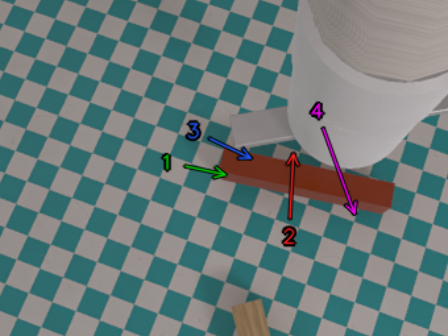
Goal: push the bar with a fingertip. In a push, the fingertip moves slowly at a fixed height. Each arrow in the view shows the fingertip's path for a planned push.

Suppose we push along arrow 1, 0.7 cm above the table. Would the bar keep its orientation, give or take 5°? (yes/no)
yes
